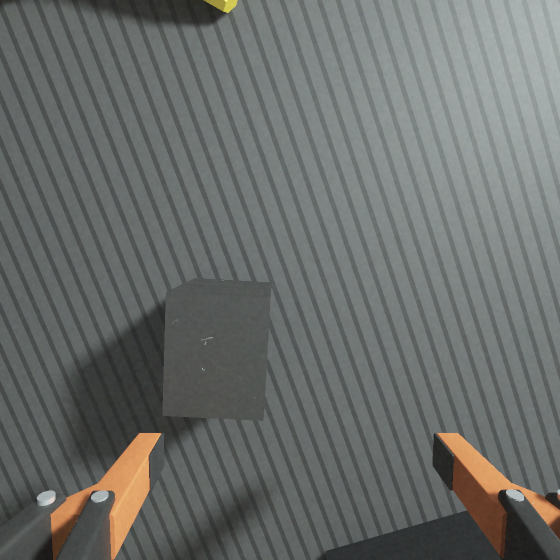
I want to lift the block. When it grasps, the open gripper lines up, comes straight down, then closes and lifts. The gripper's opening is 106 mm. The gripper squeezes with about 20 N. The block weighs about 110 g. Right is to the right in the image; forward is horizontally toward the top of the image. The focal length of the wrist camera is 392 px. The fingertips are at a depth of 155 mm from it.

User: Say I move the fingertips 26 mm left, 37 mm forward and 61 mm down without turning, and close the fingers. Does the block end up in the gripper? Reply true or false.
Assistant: true

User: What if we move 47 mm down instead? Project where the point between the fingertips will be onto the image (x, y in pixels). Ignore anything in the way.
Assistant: [293, 400]

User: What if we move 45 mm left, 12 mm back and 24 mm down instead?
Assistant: [196, 447]

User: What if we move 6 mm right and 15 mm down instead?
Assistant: [309, 431]

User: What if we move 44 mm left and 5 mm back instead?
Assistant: [187, 462]

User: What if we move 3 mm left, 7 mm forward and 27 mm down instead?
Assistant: [288, 404]

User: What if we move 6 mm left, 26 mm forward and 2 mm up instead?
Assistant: [285, 387]
